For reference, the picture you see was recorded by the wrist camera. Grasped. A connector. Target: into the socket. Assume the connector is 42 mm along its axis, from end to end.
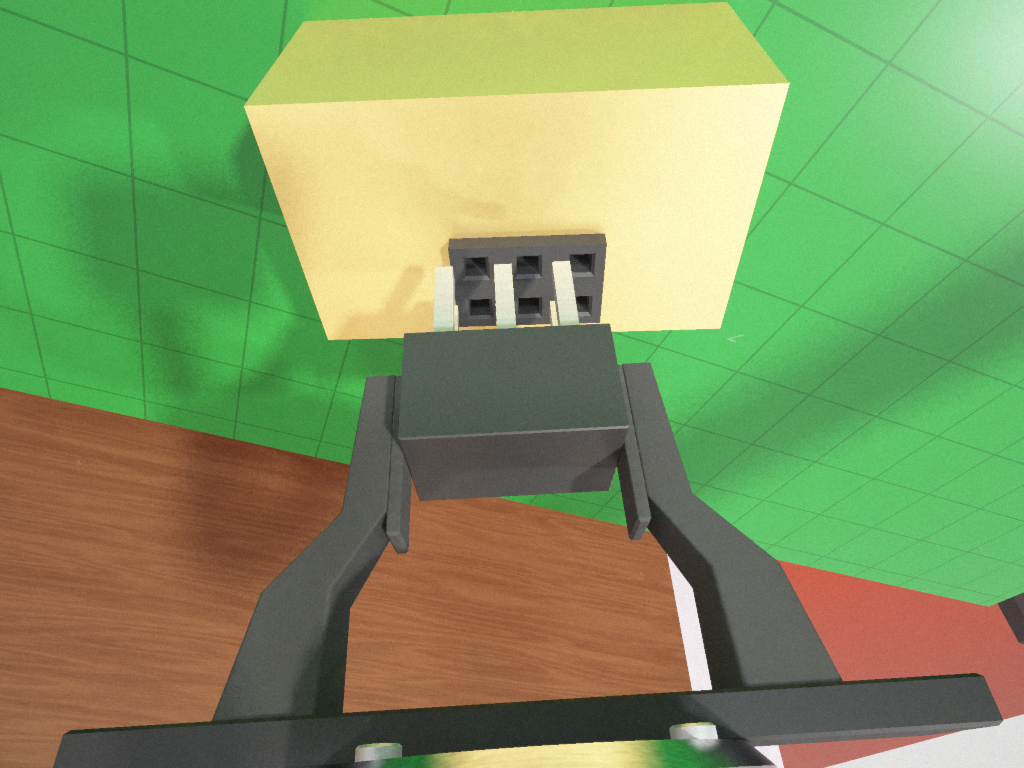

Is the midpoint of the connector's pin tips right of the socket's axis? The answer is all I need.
no
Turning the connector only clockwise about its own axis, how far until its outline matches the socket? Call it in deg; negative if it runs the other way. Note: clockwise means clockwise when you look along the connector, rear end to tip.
-2
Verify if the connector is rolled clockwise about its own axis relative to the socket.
yes
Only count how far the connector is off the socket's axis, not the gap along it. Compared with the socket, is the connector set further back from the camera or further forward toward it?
Further forward
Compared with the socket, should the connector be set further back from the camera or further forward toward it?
Further back
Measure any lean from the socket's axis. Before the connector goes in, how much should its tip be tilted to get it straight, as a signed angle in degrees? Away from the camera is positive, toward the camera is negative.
+9°
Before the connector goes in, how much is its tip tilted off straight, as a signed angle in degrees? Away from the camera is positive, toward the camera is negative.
-9°
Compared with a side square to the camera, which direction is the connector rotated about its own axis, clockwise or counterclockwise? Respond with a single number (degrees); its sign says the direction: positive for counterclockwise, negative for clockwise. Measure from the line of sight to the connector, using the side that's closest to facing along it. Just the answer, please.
-1
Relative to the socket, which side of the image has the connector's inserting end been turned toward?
Left
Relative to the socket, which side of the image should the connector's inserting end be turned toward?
Right
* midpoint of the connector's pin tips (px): [503, 290]
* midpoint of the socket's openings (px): [528, 288]
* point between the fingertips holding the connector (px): [509, 383]
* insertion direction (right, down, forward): [0.00, -0.74, 0.68]
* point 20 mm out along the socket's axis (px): [529, 347]
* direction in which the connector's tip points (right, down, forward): [-0.06, -0.83, 0.56]
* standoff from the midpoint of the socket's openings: 10 mm
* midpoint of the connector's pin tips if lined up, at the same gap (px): [529, 315]
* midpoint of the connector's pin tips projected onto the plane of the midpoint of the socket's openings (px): [503, 263]
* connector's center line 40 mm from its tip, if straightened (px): [500, 438]
